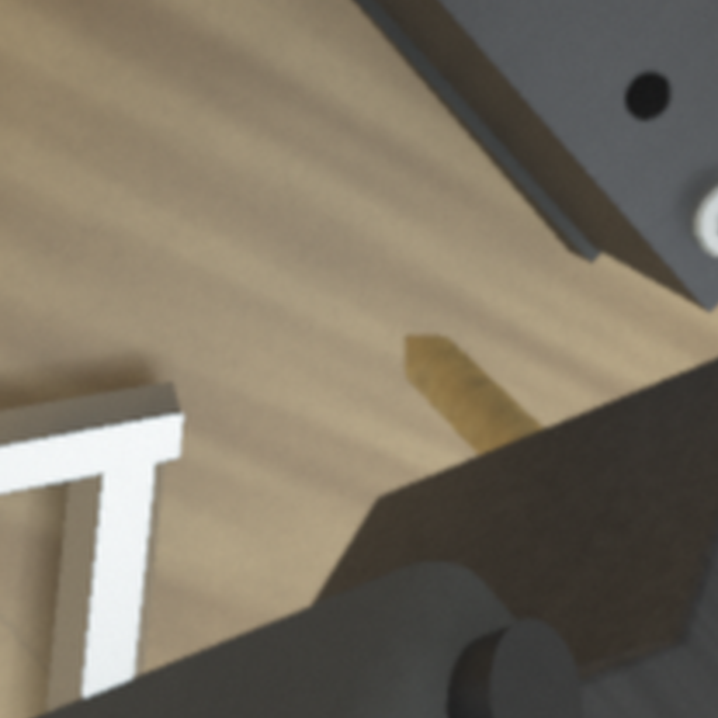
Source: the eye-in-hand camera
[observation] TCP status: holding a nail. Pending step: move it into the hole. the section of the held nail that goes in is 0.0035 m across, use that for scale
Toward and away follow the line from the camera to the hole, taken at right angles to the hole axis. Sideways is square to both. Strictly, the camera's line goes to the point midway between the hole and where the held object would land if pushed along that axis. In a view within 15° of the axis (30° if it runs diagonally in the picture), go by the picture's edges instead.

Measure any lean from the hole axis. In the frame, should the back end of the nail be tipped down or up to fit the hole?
up

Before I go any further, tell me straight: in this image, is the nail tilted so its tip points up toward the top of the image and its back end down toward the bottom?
Yes

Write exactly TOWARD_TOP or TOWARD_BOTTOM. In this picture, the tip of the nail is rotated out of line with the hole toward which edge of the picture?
TOWARD_TOP

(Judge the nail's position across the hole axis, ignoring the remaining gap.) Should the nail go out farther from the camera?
Yes

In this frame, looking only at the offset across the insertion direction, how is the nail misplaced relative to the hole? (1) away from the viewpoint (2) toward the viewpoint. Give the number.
2

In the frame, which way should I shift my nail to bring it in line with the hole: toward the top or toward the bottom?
top

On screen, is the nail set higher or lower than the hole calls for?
lower

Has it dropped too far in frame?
Yes
